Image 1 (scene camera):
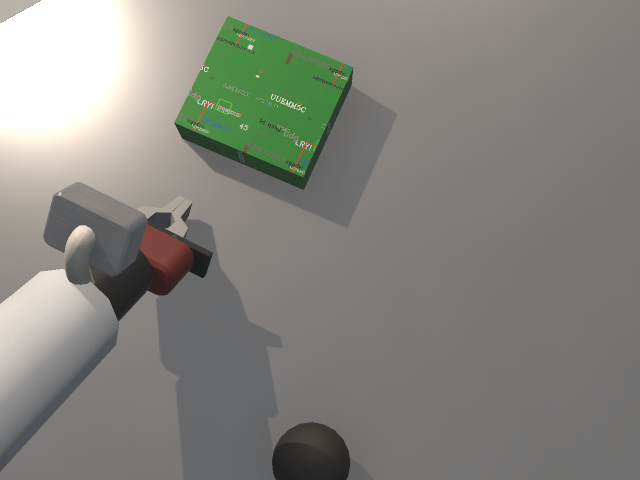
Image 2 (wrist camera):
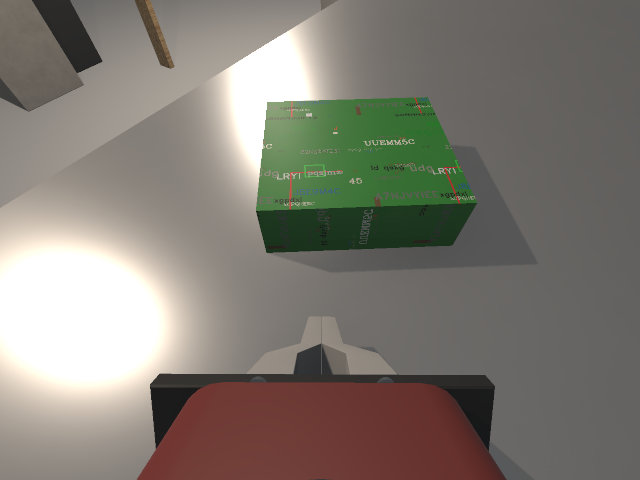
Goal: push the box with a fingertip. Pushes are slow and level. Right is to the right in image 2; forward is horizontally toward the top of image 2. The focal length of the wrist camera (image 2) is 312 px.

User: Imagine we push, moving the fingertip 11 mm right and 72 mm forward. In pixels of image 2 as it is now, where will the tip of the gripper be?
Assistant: (340, 209)

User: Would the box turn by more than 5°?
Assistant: No

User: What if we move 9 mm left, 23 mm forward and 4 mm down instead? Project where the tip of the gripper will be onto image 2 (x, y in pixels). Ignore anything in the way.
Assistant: (303, 290)

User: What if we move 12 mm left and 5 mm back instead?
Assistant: (292, 344)

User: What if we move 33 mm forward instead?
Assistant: (321, 269)

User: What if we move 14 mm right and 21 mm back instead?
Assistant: (357, 384)
